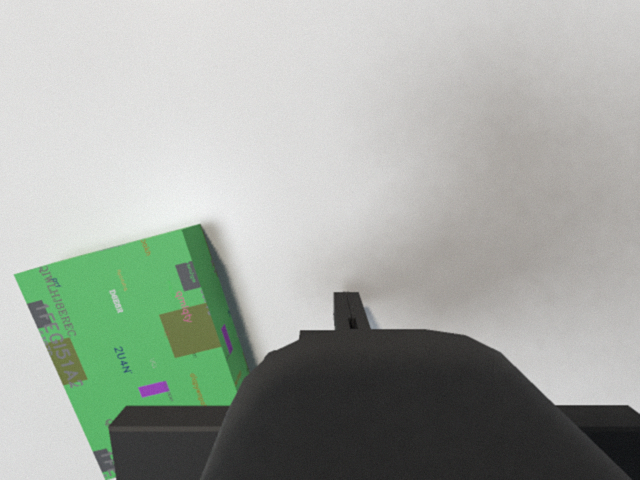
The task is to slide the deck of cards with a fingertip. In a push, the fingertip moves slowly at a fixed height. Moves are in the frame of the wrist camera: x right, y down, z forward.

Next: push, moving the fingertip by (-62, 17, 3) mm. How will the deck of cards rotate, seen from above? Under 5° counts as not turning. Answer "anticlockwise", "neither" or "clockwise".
neither
